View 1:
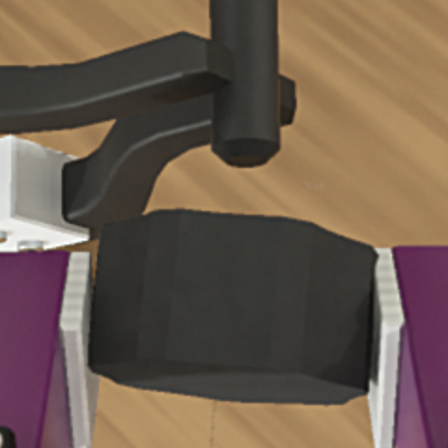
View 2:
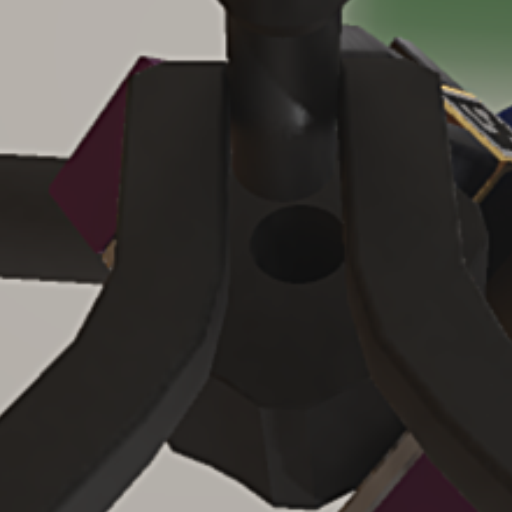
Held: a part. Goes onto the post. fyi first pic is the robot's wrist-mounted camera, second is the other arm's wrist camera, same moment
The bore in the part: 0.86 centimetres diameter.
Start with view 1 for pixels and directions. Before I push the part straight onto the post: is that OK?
No. Swing the part's back end 6° right, pivoting on its leading end. Move the part 1 mm right and 1 mm away from the camera. Then guide it straight on.
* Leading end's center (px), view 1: (239, 245)
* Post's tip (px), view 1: (246, 161)
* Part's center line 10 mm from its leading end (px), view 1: (231, 330)
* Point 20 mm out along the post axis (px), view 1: (248, 329)
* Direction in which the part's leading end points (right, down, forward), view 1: [0.10, -0.97, 0.21]
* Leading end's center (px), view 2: (299, 243)
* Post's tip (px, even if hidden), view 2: (283, 171)
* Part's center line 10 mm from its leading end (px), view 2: (305, 311)
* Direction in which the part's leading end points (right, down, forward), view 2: [-0.10, -0.72, -0.68]
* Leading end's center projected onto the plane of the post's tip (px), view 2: (300, 172)
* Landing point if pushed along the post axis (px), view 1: (238, 159)
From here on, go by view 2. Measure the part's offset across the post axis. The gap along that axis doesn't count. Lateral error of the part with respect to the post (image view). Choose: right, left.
Right
